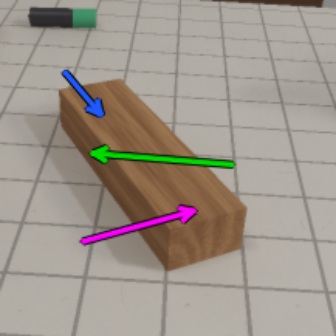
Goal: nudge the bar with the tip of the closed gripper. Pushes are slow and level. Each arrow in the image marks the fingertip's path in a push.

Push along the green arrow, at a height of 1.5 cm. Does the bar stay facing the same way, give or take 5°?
No
